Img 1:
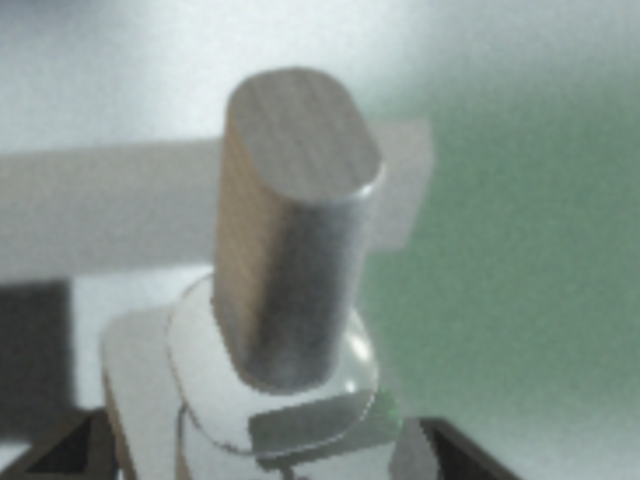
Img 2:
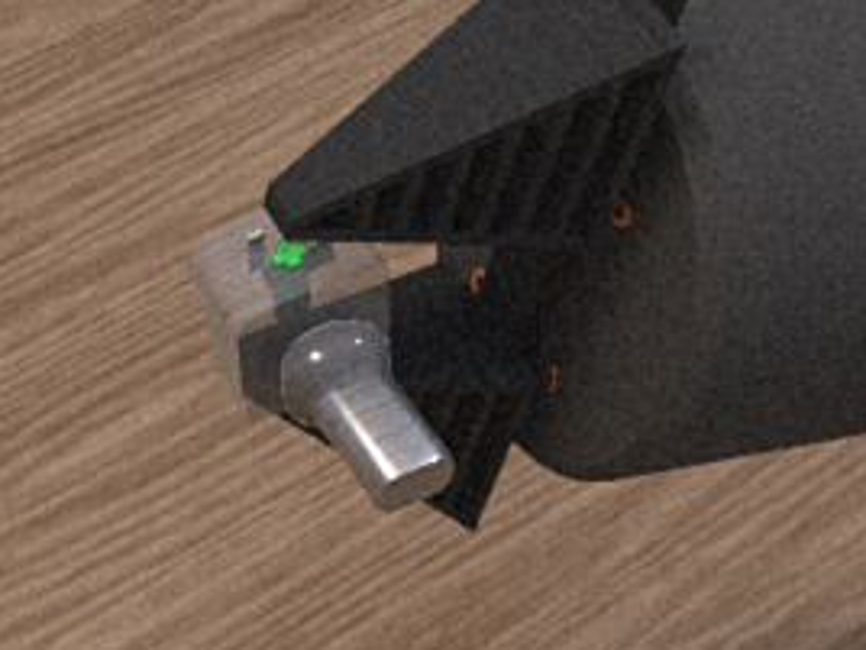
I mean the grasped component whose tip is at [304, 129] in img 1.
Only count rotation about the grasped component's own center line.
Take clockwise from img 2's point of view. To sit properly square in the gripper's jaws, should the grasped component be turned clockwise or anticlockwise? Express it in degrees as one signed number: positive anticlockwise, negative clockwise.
-17
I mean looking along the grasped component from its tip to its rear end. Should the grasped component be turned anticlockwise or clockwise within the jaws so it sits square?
clockwise
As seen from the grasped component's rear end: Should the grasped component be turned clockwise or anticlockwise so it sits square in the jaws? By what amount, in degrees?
anticlockwise, 17°
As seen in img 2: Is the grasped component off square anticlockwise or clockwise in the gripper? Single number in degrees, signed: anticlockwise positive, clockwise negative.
17
